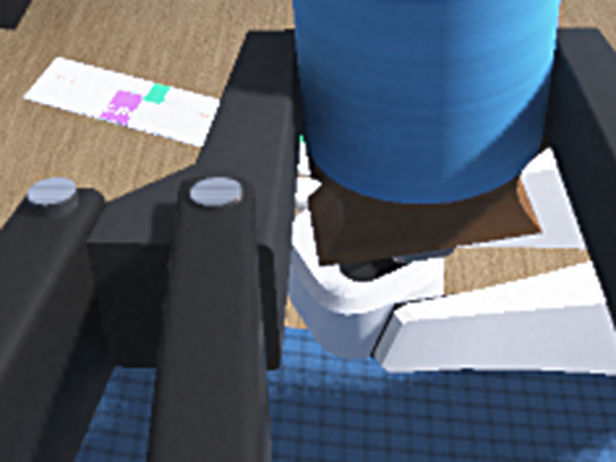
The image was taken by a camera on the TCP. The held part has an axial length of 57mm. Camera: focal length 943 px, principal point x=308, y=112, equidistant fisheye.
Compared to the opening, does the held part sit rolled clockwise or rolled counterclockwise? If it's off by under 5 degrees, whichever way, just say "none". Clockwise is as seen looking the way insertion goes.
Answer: clockwise
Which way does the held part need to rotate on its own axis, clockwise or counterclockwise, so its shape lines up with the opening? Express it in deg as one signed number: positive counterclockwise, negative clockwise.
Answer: 19
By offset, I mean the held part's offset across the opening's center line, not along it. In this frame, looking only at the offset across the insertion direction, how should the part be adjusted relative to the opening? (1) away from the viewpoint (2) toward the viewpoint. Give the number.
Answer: 1
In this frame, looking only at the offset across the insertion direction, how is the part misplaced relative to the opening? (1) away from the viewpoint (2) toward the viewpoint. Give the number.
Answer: 2
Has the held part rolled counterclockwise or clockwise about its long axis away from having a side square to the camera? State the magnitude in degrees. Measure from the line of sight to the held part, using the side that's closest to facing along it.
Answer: counterclockwise, 13 degrees
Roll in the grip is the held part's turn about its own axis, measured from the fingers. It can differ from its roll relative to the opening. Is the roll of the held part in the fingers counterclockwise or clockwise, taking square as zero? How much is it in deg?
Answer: counterclockwise, 9 degrees
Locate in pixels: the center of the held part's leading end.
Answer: x=421, y=247
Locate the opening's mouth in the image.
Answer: x=378, y=255
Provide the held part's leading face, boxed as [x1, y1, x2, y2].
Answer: [388, 231, 455, 263]
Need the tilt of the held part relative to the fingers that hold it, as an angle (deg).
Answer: 76 degrees
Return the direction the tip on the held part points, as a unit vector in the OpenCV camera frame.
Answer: [0.07, 0.75, 0.65]
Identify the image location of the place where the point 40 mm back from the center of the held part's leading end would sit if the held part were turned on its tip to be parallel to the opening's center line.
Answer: x=424, y=38
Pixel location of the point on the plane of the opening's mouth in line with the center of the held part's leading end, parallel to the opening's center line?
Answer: x=420, y=319
